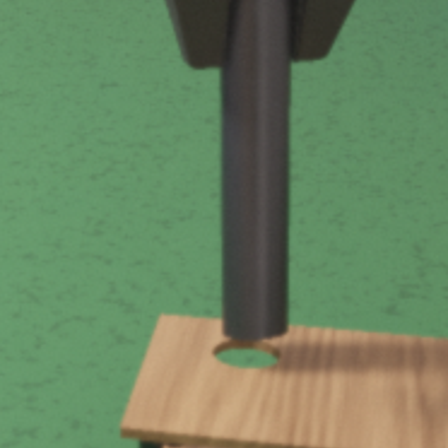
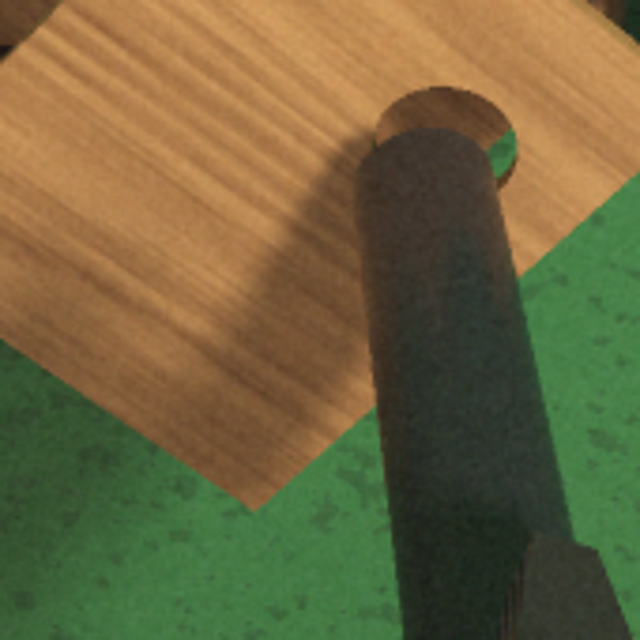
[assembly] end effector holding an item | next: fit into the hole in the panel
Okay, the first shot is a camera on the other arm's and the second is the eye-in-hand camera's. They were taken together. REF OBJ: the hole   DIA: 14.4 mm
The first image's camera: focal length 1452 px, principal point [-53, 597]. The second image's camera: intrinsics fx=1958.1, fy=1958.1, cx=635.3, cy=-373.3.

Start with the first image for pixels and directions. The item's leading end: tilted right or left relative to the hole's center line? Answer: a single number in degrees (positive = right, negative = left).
5
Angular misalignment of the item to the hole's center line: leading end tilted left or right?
Right
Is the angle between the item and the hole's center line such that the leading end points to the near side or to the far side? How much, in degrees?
11° to the near side
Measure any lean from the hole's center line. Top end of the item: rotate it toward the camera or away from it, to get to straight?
Toward
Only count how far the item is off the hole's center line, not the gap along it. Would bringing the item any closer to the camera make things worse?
Yes
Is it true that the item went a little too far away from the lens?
No
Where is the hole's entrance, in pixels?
[246, 353]
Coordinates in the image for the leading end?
[255, 332]
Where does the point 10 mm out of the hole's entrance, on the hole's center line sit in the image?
[250, 309]
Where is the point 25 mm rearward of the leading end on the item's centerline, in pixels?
[255, 211]
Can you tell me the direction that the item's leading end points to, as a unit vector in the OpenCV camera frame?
[0.08, 0.91, 0.40]
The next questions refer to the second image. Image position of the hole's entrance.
[444, 148]
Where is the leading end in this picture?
[423, 186]
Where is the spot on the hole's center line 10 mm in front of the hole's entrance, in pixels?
[435, 213]
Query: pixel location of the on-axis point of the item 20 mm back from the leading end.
[448, 336]
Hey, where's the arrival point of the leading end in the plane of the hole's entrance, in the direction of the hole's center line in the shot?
[428, 152]
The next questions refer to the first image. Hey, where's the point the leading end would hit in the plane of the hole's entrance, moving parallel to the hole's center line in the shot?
[252, 355]
